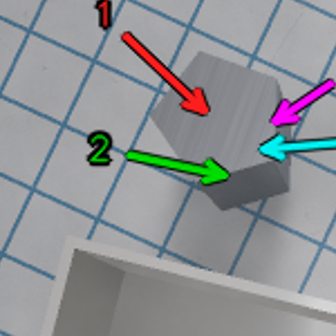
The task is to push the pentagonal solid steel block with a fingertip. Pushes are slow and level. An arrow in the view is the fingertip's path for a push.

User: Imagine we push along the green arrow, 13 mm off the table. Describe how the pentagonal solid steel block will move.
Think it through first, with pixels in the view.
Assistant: The push goes from (129, 155) to (224, 175).
In the view, it goes mostly right.
The center of mass is at (231, 137). Projected to the push's height, it's at (235, 144).
The push's line passes below the center of mass.
Pushing right, below the center of mass, turns it counterclockwise.
Answer: It slides, and turns counterclockwise by about 20° (seen from above).
